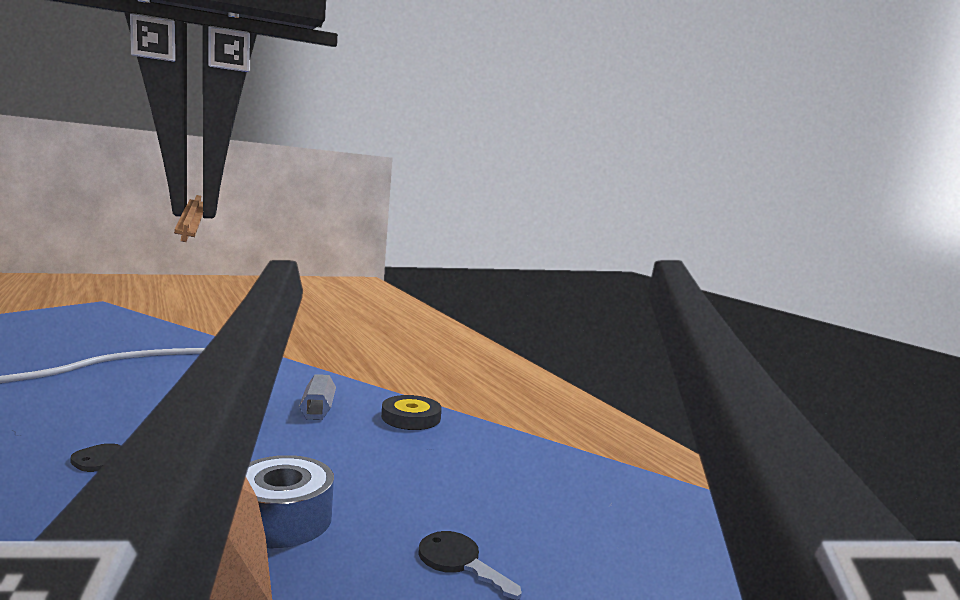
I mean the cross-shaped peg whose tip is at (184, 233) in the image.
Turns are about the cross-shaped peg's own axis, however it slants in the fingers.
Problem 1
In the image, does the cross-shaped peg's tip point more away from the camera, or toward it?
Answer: Toward

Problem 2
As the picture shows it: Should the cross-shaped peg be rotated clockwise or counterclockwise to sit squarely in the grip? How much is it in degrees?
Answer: Counterclockwise, 8°
